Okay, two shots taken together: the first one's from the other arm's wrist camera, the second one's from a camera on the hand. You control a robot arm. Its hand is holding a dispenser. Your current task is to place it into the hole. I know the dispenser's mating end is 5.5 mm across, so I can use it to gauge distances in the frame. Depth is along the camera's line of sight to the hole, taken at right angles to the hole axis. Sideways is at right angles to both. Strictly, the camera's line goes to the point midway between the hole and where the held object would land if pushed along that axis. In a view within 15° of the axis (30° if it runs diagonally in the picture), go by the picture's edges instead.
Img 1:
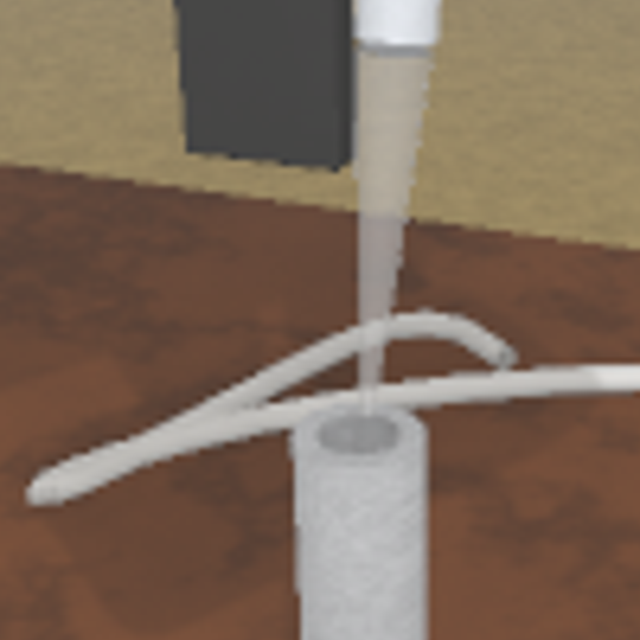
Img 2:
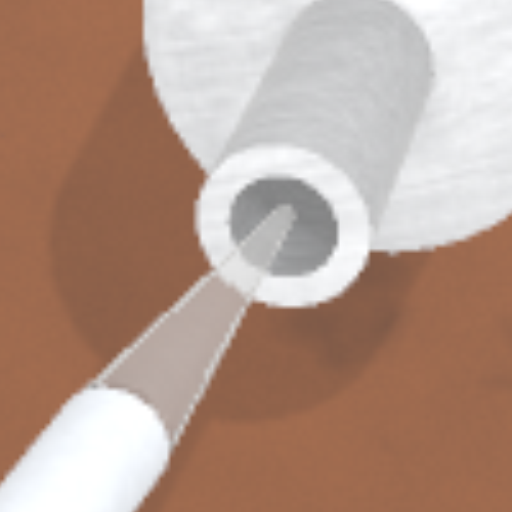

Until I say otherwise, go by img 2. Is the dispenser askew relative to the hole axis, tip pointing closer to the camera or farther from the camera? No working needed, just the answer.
Closer
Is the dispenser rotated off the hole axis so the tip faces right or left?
Right
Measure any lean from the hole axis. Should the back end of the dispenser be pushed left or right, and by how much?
Right, 6°
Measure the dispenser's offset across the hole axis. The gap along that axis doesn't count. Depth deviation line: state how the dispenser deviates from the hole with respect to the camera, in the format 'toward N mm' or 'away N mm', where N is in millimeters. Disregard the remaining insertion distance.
toward 2 mm
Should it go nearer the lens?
No
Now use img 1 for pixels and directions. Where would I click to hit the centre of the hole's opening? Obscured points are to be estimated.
(358,433)
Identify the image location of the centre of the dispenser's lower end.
(366,414)
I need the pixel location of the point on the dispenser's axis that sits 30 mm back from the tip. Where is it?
(396,23)
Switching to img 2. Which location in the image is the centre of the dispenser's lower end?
(286,213)
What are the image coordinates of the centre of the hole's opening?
(283,227)
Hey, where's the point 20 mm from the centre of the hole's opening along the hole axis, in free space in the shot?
(218,369)
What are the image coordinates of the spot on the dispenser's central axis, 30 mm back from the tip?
(107,447)
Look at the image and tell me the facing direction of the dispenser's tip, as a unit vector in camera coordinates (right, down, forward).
[0.14, -0.53, 0.83]
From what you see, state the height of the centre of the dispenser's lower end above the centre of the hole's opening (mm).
3 mm
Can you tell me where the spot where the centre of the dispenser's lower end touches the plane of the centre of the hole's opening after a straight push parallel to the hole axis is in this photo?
(295,194)
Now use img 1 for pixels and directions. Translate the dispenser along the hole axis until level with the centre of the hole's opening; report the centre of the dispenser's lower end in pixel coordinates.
(367,448)
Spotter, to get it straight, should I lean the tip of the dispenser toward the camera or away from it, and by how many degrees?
Away from the camera, 5°
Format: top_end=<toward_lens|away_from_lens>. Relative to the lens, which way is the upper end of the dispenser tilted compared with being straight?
top_end=away_from_lens
